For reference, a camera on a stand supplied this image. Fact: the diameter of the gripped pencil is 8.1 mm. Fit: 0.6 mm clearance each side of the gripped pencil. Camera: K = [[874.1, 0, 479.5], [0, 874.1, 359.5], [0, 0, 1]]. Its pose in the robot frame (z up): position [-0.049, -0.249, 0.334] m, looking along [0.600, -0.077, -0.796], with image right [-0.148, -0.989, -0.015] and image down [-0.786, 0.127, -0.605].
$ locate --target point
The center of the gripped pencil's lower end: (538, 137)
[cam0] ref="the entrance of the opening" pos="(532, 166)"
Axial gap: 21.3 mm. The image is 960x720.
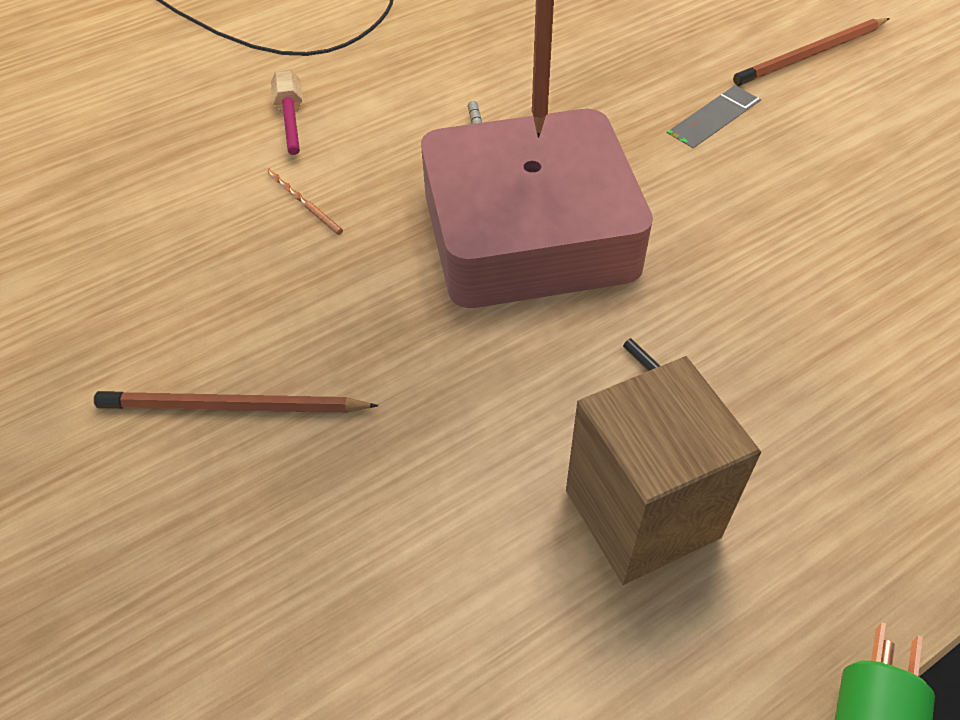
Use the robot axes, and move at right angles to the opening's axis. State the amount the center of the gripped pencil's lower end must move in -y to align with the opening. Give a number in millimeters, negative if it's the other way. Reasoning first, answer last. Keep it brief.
Move right ≈ -2.4 mm, along [-0.21, -0.98, 0.00]
Move away from the camera ≈ 3.1 mm, along [0.98, -0.21, 0.00]
y: -2.4 × -0.98 + 3.1 × -0.21 = 1.7 mm
Final answer: -1.7

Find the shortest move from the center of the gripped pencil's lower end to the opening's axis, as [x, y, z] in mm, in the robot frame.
[3.5, 1.7, 0.0]

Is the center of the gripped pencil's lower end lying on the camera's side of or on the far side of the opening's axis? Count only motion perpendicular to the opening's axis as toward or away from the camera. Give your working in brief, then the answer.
Leading end at (538, 137), opening at (532, 166)
Gap along the axis ≈ 21.3 mm
Pushed straight in, it lands at (536, 170)
Its miss has a component of 4.0 px towards the camera
Scale that way ≈ 1.29 px/mm
Offset = 4.0 / 1.29 = 3.1 mm
Final answer: Camera's side

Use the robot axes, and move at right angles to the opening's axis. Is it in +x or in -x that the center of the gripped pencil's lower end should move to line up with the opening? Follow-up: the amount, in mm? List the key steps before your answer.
Move right ≈ -2.4 mm, along [-0.21, -0.98, 0.00]
Move away from the camera ≈ 3.1 mm, along [0.98, -0.21, 0.00]
x: -2.4 × -0.21 + 3.1 × 0.98 = 3.5 mm
Final answer: +x, 3.5 mm

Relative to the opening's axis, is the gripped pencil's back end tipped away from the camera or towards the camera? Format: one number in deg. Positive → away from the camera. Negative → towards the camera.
0

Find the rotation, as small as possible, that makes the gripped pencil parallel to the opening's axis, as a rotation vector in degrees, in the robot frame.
[0, 0, 0]
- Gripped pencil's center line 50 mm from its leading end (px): (542, 47)
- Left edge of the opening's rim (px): (523, 166)
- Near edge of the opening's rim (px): (532, 172)
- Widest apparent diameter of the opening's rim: 18 px
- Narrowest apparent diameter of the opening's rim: 12 px
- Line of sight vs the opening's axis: 50°
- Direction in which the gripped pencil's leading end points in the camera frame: [0.02, 0.60, 0.80]
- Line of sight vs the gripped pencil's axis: 52°
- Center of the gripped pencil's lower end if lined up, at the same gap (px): (533, 133)
